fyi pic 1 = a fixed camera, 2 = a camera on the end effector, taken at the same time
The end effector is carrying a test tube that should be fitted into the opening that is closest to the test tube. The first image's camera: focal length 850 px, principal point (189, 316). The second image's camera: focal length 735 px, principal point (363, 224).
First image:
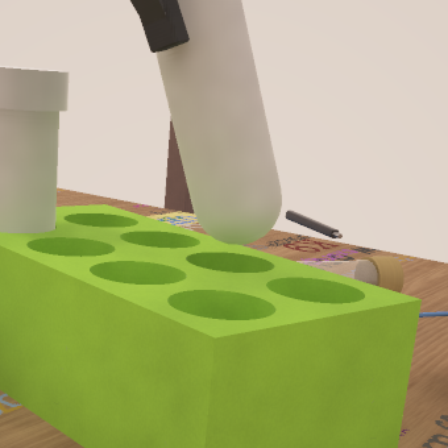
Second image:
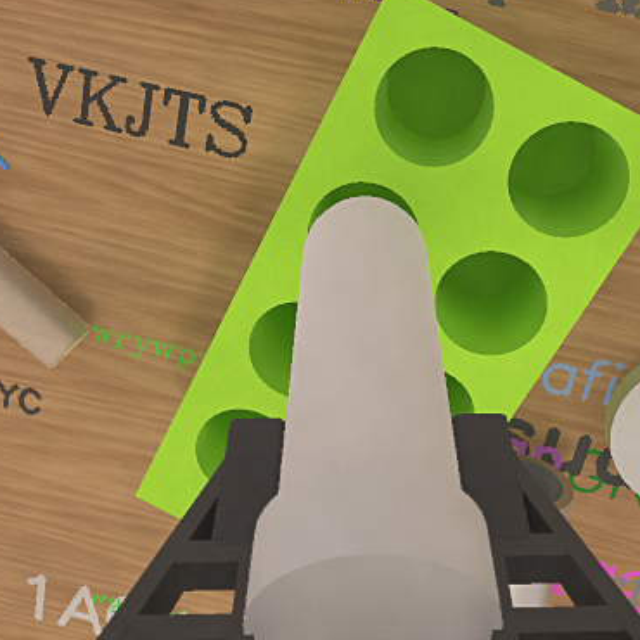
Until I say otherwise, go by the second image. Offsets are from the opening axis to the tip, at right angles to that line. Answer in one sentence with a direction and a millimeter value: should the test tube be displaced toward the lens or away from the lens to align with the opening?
It should be displaced 5 mm away from the lens.
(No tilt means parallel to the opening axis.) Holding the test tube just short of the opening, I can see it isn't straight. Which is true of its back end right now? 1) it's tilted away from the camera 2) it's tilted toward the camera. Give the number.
1
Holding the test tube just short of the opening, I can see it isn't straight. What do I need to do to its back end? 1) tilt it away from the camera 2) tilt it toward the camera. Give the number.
2
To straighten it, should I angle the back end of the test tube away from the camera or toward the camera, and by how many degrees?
Toward the camera, 14 degrees
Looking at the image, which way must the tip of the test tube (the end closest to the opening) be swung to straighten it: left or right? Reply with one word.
right
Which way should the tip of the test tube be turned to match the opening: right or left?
Right
